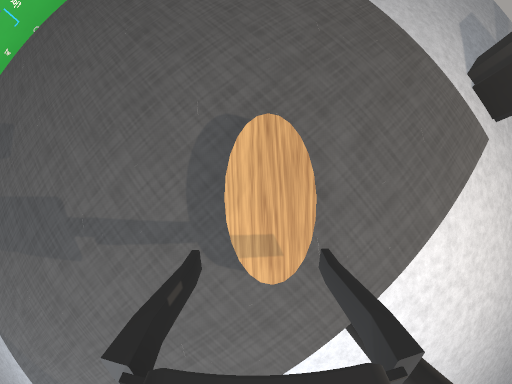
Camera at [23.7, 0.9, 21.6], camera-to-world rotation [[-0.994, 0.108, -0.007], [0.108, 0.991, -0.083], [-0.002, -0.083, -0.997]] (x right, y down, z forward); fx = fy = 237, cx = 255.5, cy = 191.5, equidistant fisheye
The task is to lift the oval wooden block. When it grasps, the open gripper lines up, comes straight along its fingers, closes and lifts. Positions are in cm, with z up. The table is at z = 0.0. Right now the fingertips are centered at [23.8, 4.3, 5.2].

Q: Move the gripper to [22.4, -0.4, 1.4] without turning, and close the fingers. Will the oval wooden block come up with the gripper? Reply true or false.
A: true
